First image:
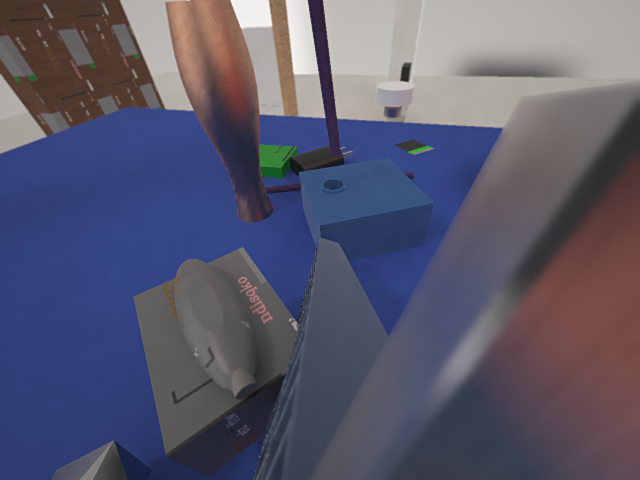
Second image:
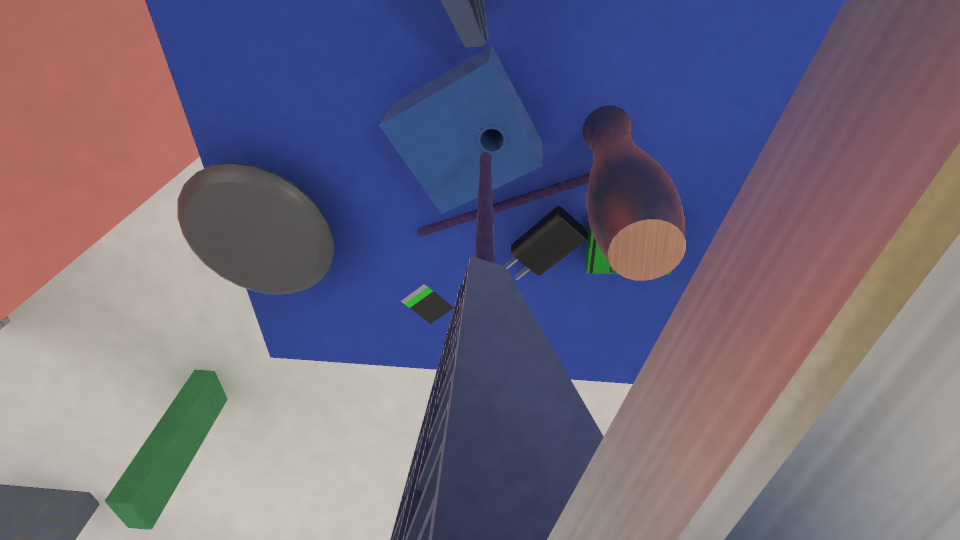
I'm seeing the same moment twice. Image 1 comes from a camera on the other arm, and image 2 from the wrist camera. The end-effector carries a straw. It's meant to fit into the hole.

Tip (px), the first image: (335, 152)
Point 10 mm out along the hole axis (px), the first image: (332, 170)
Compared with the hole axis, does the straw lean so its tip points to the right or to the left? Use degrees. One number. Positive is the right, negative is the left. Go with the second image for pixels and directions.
-2
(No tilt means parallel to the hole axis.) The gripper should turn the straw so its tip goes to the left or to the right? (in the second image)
So the tip goes to the right.
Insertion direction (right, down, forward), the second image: [0.08, -0.61, 0.79]
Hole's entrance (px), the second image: (491, 140)
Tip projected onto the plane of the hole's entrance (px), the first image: (336, 184)
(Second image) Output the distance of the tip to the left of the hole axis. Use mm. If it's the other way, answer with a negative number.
2.0
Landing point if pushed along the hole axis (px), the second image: (488, 141)
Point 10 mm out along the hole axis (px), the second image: (490, 147)
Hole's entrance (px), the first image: (333, 184)
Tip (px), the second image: (485, 158)
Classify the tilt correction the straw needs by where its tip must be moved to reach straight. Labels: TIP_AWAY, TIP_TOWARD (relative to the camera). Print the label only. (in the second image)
TIP_TOWARD
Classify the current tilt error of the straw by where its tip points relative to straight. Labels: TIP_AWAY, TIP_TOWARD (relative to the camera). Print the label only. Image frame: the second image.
TIP_AWAY
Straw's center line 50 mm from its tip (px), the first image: (323, 59)
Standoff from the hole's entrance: 22.1 mm
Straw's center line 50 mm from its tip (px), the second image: (485, 188)
